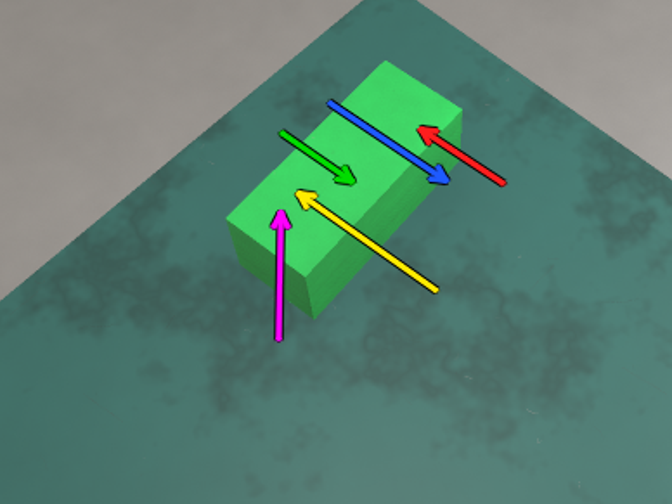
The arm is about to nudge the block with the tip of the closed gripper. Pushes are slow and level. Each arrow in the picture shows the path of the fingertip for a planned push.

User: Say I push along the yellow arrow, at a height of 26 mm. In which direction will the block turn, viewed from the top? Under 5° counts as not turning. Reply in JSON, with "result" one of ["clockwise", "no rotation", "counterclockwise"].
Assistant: {"result": "clockwise"}
